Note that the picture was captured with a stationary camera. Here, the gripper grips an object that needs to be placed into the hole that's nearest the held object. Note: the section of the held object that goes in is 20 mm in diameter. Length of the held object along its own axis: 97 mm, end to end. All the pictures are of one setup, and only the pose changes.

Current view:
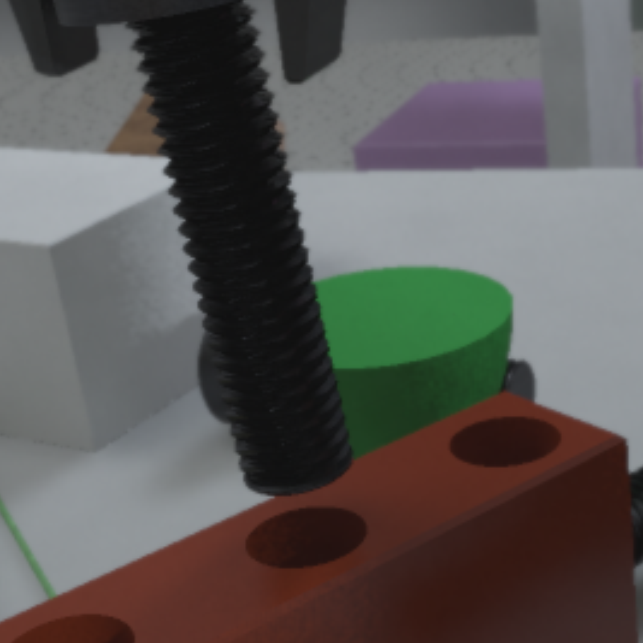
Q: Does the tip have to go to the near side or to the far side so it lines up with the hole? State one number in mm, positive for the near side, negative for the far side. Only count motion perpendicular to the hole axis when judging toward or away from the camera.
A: 5.1
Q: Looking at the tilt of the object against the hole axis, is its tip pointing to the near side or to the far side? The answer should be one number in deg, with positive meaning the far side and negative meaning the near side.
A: -2

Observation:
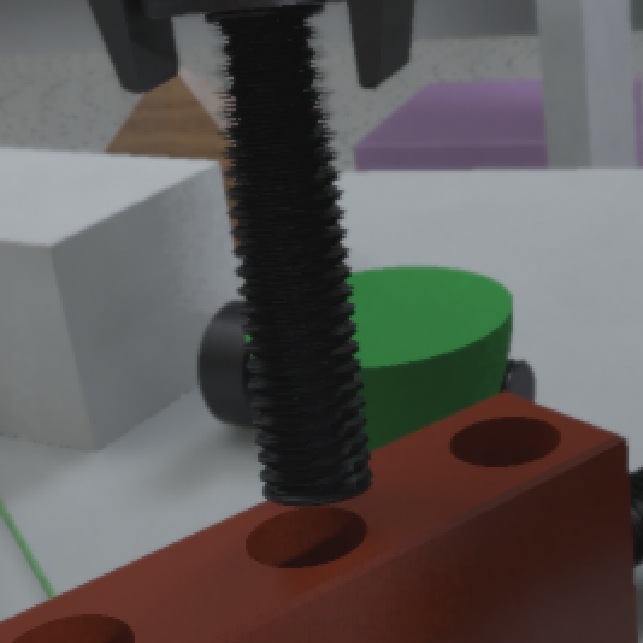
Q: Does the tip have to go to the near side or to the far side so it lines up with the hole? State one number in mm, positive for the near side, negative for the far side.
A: 5.6
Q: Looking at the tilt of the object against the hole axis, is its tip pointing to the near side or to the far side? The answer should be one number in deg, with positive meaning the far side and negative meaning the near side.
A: -10

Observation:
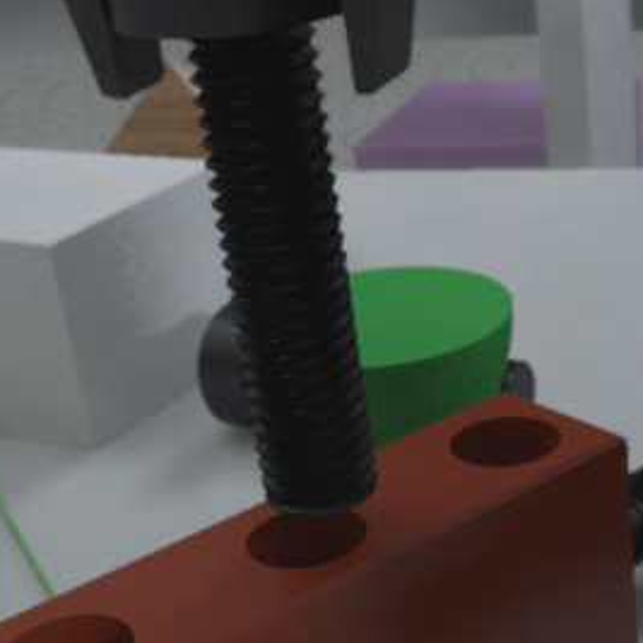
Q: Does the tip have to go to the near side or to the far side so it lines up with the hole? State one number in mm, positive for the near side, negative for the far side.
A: 0.5
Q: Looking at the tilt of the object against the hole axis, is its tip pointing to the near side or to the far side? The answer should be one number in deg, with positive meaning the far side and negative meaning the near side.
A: 0

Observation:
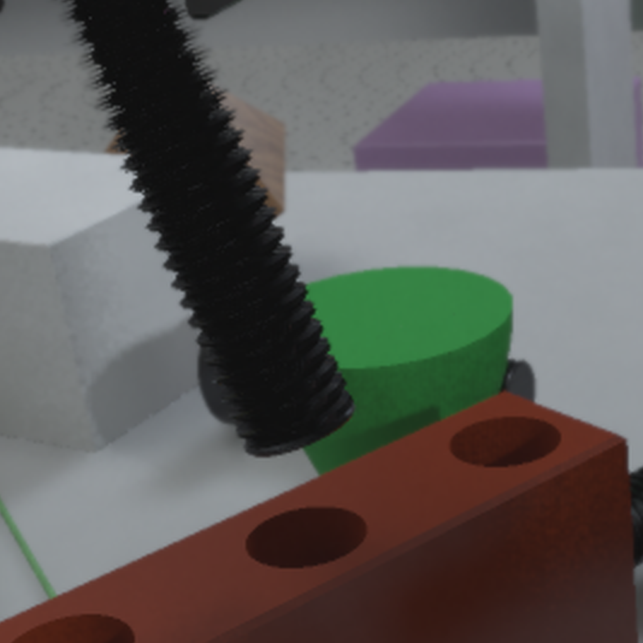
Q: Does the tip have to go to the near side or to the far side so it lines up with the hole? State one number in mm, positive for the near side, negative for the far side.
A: -5.9
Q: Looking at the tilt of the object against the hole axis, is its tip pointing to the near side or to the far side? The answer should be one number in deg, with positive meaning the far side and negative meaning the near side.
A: -8

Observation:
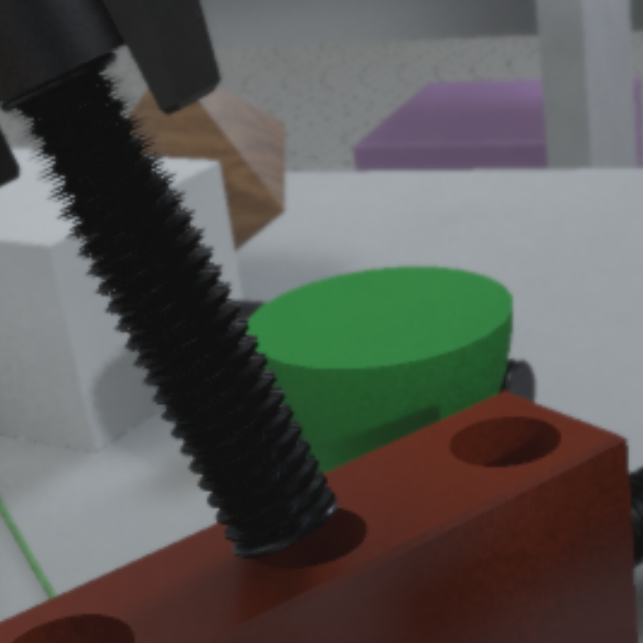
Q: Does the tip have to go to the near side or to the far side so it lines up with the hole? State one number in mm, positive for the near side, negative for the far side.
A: -5.4
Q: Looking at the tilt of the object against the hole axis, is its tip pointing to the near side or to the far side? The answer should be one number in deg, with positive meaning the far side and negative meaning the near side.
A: -10

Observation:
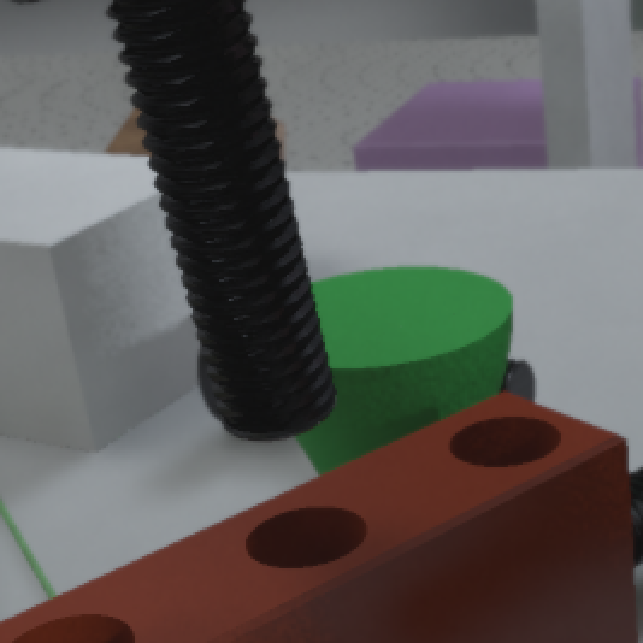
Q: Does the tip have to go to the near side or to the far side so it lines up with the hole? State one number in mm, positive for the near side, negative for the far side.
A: -1.9
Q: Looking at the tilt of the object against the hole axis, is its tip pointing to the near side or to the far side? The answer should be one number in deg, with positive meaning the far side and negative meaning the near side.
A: 6

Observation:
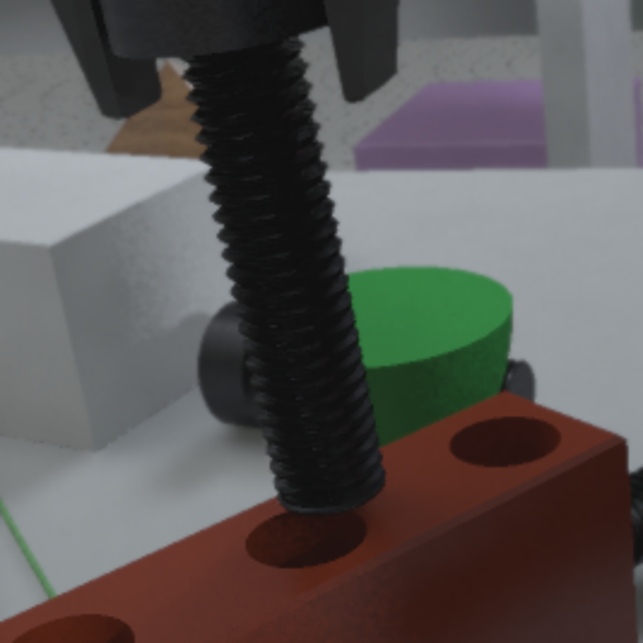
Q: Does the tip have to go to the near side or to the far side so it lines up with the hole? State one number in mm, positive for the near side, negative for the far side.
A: 7.2
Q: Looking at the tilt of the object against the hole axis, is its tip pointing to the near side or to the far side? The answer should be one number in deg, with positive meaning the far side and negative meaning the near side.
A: -1

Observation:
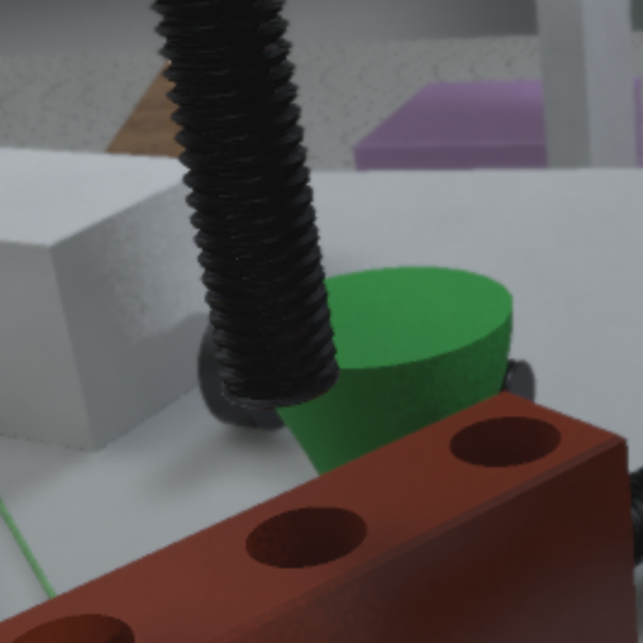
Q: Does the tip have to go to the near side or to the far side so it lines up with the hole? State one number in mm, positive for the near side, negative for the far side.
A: 0.0
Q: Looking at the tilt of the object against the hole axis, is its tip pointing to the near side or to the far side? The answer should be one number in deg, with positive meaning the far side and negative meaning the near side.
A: 0
